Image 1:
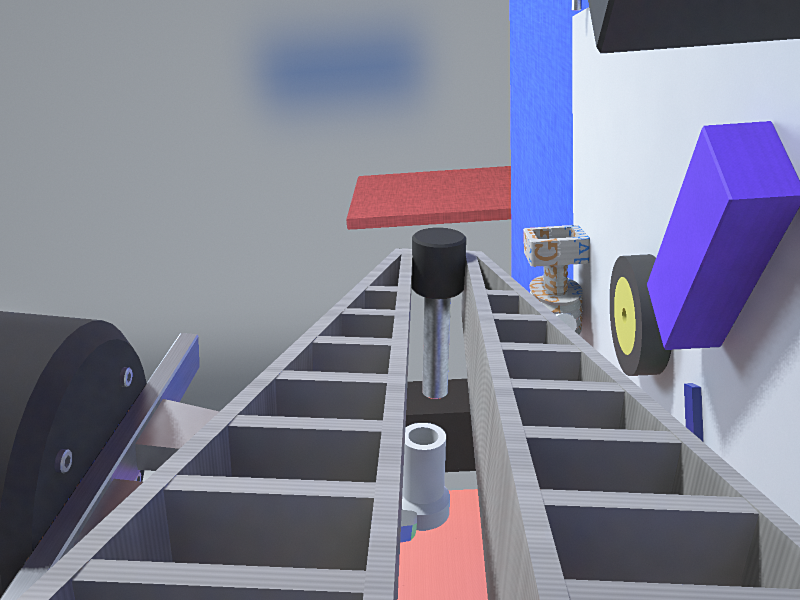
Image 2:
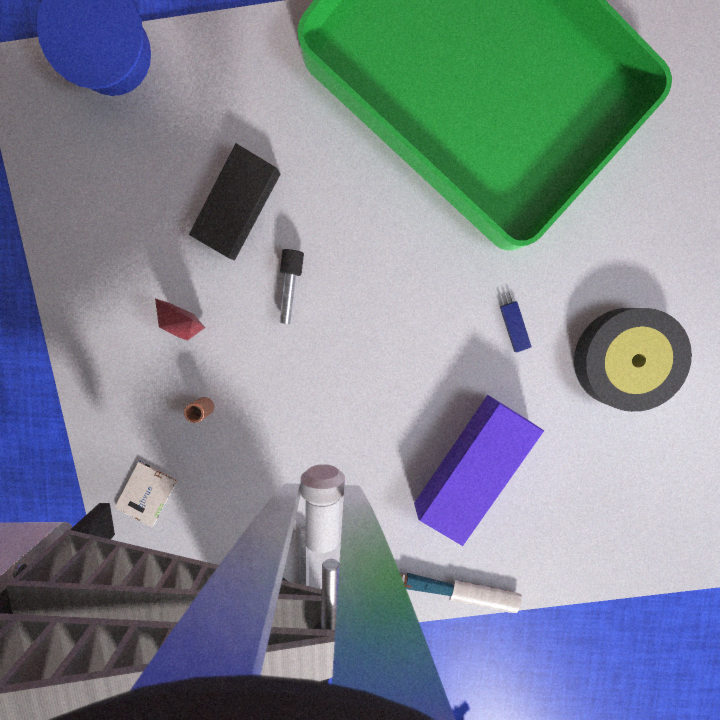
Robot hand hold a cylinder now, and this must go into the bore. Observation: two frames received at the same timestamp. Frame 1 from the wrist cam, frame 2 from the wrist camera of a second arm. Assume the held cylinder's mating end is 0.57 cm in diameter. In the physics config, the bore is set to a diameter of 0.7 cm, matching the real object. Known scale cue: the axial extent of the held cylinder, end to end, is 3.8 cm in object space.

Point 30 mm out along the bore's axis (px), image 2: x=320, y=622
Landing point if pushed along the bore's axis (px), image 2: x=331, y=537
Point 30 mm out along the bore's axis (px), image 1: x=425, y=319
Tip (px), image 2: x=330, y=564
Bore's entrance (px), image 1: x=423, y=435
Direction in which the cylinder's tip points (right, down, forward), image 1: [0.00, 0.91, 0.42]
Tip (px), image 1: x=434, y=392
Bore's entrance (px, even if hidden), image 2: x=322, y=541
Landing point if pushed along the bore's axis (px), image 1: x=433, y=429

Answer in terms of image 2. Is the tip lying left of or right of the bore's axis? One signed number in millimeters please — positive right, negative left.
3.0

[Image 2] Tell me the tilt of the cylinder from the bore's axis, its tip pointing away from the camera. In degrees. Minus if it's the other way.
0
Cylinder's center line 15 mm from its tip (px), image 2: x=330, y=603

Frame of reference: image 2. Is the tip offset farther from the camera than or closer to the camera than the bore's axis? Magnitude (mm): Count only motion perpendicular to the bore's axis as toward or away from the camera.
2.3 mm farther

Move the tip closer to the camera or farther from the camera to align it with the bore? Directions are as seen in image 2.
Closer
